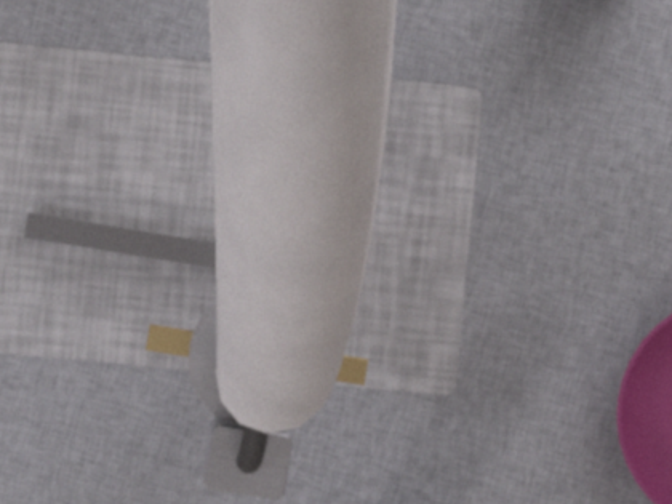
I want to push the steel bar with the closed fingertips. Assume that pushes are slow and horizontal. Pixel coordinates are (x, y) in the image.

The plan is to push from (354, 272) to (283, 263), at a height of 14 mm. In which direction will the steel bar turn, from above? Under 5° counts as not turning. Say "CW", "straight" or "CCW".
straight
